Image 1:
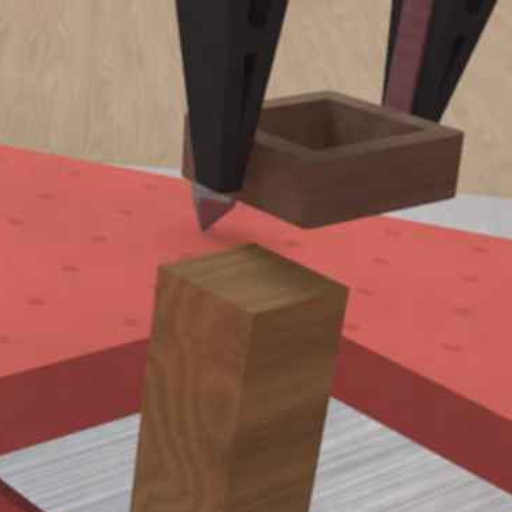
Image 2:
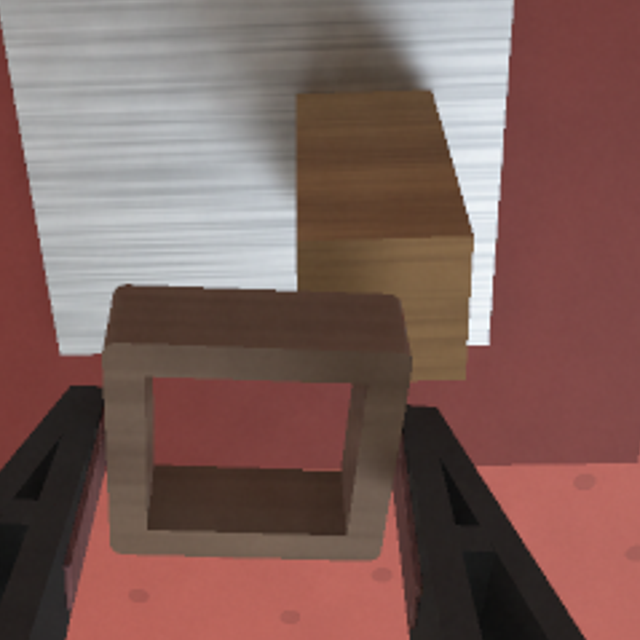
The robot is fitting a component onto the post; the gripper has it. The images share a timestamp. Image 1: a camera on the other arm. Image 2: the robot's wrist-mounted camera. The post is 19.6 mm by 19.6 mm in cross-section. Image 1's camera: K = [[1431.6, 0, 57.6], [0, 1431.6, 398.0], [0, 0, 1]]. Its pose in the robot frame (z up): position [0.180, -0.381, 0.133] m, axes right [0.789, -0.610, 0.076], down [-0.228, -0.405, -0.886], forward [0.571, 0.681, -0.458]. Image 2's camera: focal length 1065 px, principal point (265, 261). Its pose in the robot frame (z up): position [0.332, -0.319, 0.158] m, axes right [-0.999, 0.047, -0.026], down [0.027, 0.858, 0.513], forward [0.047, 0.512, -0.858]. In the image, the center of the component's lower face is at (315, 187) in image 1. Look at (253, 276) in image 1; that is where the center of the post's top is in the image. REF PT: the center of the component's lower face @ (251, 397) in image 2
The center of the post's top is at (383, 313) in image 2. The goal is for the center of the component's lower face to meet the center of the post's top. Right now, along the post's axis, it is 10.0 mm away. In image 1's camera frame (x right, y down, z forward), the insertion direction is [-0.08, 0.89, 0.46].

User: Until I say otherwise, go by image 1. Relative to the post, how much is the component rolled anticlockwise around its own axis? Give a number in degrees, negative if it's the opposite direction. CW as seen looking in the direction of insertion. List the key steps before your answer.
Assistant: Across its leading end, its midline runs from (238, 202) to (388, 172)
Matched to the post, that would run from (244, 205) to (381, 170)
So it's rolled about 6° clockwise
=> -6
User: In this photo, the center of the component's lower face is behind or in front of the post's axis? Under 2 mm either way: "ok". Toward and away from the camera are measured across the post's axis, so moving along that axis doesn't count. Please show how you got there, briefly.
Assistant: Image 1: leading end at (315, 187), post at (253, 276)
Image 2: leading end at (251, 397), post at (383, 313)
Let g be the gap along the axis, d the offset away from image 1's camera, and s the offset to the right in image 1
s ≈ 6.9 mm
In image 1 it looks 14.3 mm out along the axis: 0.93 g + 0.37 d - 0.01 s = 14.3
In image 2 it looks -15.3 mm across the axis (right is positive): -0.82 d - 0.57 s = -15.3
Solving: g = 9.9 mm, d = 13.9 mm
=> behind
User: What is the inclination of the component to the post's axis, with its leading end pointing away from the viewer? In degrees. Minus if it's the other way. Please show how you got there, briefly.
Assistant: If it were straight, the component would be seen about 72° from end-on
It's seen about 73° from end-on
Its back end leans 73 - 72 = 1° away from the viewer, so its leading end points toward the viewer
=> -1
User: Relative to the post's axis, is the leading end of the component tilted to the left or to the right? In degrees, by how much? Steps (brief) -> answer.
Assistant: Leading end at (315, 187)
10 mm back along its center line: (322, 120)
If it were straight, that would be at (326, 121)
The difference has a component of 4.7 px to the left
At about 6.95 px/mm, that's 4.7 / 6.95 = 0.7 mm
Its back end leans asin(0.7 / 10) = 4° that way, so its leading end points to the right
=> right, 4 degrees
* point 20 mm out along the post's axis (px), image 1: (273, 141)
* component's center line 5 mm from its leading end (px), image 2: (251, 428)
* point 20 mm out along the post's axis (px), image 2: (397, 425)
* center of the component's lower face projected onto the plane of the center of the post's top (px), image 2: (255, 344)
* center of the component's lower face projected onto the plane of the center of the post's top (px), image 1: (305, 249)
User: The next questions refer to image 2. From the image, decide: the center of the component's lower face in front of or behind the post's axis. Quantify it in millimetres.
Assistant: behind, 3.9 mm
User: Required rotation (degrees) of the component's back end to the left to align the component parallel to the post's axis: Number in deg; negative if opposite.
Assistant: 2
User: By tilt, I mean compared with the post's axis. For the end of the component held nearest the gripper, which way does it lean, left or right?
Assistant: right
